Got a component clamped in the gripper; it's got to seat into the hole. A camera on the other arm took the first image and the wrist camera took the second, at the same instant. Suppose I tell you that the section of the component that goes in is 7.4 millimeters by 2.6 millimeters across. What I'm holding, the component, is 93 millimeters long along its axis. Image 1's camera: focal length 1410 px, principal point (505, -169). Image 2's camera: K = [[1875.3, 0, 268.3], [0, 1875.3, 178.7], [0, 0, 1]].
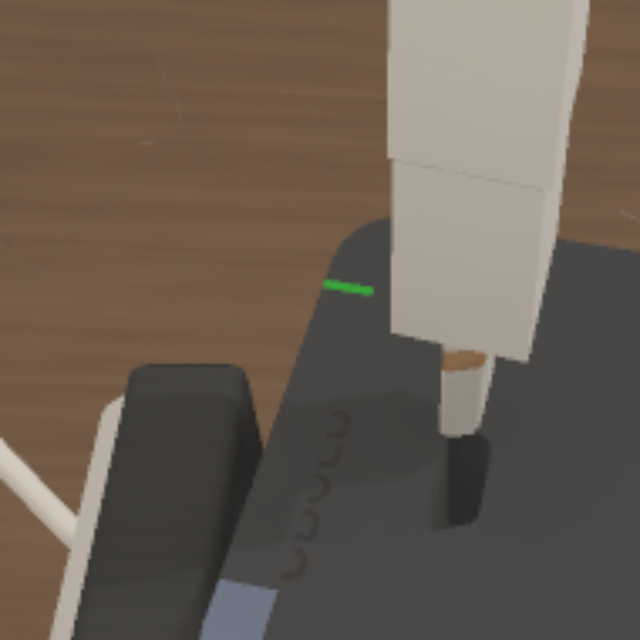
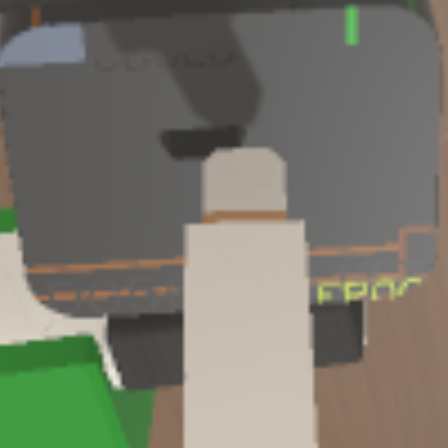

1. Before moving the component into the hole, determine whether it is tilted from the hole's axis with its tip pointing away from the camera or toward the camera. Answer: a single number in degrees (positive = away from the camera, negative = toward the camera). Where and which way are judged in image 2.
-2
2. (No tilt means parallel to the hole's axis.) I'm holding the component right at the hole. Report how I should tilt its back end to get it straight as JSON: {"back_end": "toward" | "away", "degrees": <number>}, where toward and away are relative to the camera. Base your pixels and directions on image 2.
{"back_end": "toward", "degrees": 2}
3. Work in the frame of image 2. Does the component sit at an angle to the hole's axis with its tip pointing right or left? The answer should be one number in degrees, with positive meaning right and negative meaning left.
1
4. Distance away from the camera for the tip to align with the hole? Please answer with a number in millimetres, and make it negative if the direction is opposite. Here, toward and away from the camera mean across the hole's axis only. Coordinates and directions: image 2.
0.3
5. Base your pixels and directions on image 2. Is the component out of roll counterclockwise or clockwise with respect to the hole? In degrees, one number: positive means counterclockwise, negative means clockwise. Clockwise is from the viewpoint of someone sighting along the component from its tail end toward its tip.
-2
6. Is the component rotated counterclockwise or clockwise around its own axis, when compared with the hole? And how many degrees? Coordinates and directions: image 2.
Clockwise, 2°
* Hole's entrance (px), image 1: (460, 476)
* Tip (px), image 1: (468, 407)
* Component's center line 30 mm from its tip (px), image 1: (488, 112)
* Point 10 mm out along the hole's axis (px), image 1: (460, 388)
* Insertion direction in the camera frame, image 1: [-0.02, 0.83, 0.55]
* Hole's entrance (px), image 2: (203, 143)
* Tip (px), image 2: (243, 156)
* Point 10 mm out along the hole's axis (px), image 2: (206, 209)
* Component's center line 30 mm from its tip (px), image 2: (249, 392)
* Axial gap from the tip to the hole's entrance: 2.6 mm
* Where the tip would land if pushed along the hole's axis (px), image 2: (241, 139)
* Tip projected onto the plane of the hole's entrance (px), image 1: (468, 430)
